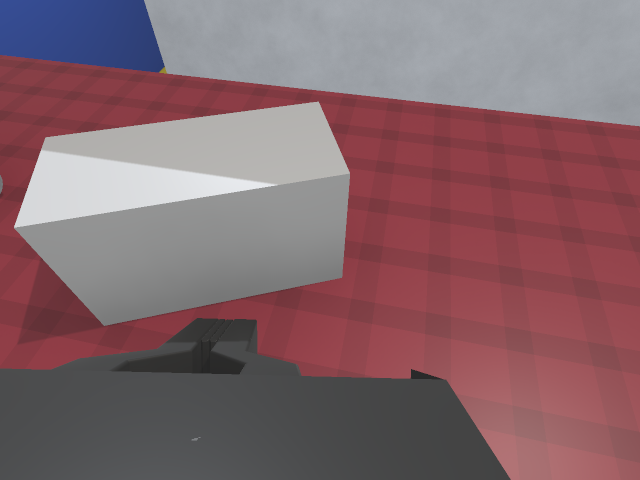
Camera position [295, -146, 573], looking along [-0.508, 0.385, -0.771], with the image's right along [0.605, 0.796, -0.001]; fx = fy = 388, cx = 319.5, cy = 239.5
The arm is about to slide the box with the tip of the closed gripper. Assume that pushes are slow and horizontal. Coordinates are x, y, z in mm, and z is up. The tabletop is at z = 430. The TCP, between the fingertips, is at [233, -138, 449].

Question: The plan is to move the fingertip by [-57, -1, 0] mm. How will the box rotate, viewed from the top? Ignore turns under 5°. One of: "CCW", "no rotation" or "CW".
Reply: CW

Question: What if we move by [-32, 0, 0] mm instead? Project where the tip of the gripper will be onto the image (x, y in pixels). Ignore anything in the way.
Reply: [185, 288]

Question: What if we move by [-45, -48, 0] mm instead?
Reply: [40, 332]
